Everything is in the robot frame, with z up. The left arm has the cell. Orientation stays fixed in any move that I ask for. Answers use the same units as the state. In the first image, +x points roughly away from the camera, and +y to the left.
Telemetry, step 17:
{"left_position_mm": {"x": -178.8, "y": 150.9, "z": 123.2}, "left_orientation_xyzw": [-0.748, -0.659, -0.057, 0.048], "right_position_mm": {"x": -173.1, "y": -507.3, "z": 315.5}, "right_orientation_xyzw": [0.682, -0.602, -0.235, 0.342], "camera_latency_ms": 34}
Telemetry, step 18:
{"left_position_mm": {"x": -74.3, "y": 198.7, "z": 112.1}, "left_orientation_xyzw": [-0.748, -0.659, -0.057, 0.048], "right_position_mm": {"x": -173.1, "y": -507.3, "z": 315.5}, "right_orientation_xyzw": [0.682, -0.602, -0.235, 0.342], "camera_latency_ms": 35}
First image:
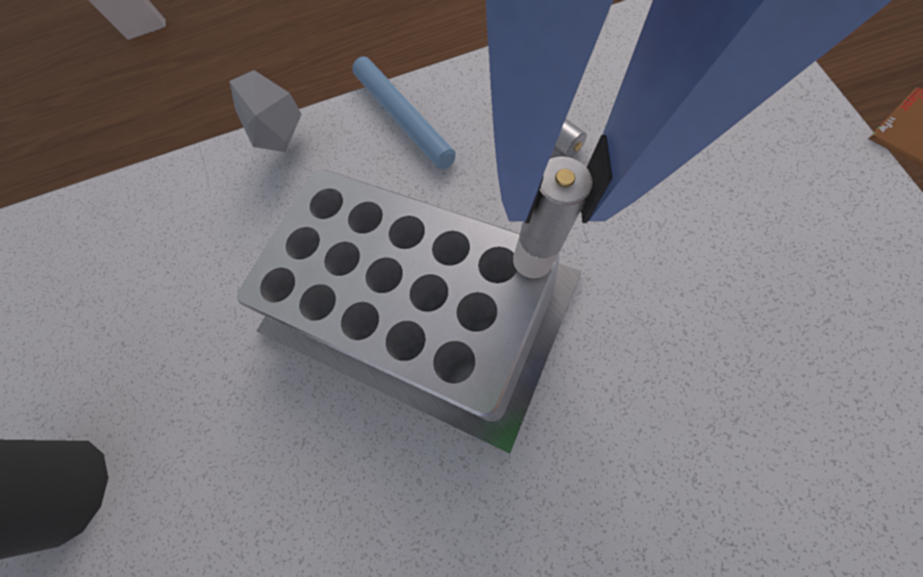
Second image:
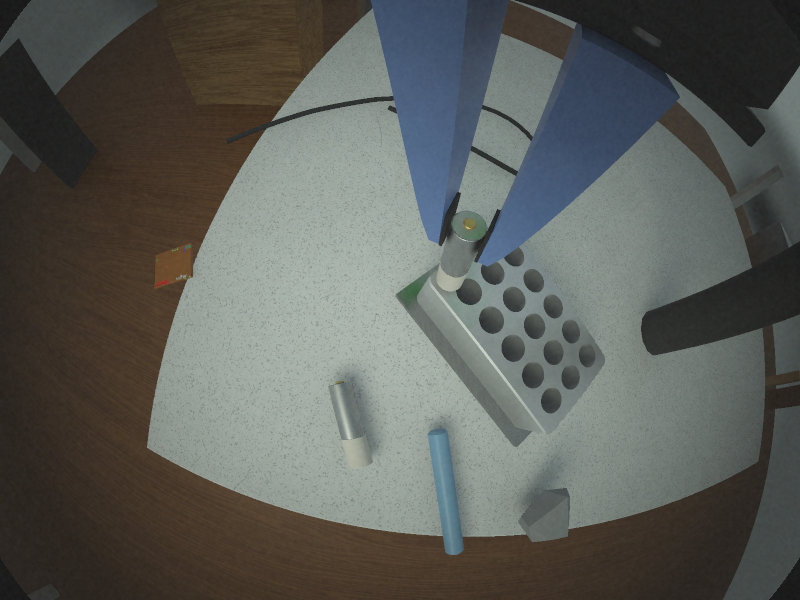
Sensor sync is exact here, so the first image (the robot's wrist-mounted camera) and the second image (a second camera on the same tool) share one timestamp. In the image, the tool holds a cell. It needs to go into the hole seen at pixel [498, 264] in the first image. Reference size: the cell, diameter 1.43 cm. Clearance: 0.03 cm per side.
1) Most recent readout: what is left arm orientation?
[-0.748, -0.659, -0.057, 0.048]
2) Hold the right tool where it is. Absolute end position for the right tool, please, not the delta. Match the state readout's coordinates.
{"x": -173.1, "y": -507.3, "z": 315.5}
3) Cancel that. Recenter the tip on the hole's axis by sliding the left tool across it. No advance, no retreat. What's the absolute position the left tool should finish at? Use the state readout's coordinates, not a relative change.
{"x": -72.8, "y": 211.3, "z": 112.1}
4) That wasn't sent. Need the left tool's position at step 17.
{"x": -178.8, "y": 150.9, "z": 123.2}
